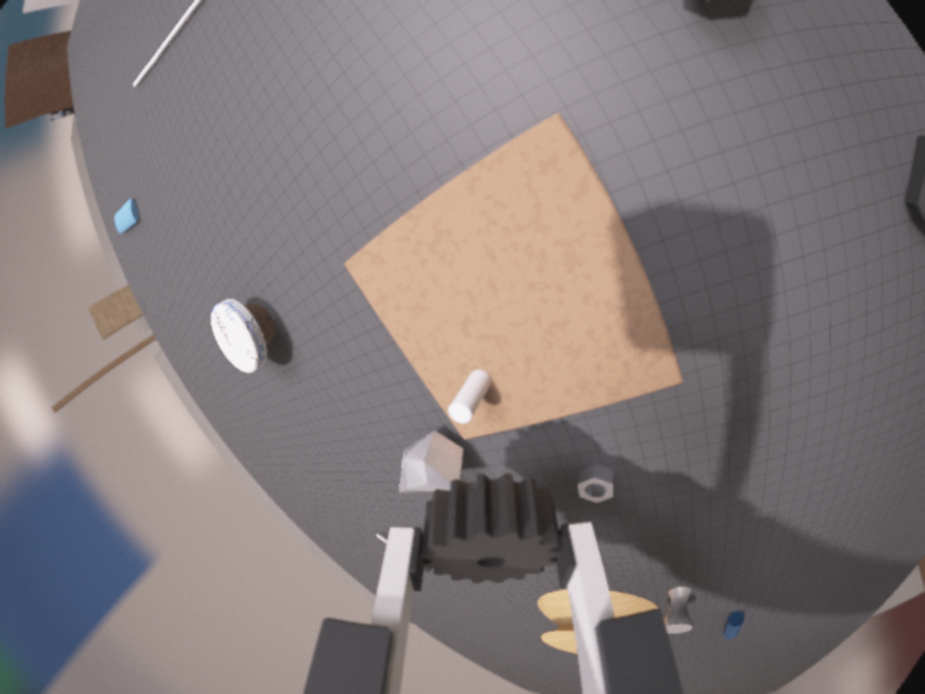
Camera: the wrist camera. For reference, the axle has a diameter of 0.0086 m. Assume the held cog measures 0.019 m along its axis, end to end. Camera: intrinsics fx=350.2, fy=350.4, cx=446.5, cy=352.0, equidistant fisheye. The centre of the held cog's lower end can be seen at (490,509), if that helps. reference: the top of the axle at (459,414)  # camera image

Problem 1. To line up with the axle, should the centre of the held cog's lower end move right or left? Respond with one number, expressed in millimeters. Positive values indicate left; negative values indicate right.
+23.8

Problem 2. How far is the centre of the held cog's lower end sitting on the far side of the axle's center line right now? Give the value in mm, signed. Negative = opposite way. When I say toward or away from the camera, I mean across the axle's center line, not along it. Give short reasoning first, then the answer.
Leading end at (490,509), axle at (459,414)
Gap along the axis ≈ 20.8 mm
Pushed straight on, it lands at (508,465)
Its miss has a component of 24.9 px away from the camera
Scale that way ≈ 1.84 px/mm
Offset = 24.9 / 1.84 = 13.5 mm
=> +13.5

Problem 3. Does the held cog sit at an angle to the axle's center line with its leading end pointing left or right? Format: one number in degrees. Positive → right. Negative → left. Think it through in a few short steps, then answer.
Leading end at (490,509)
10 mm back along its center line: (490,535)
If it were straight, that would be at (479,533)
The difference has a component of 11.0 px right
At about 3.11 px/mm, that's 11.0 / 3.11 = 3.5 mm
Its back end leans asin(3.5 / 10) = 20° that way, so its leading end points left
=> -20
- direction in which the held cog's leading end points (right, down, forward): [0.05, -0.56, 0.83]
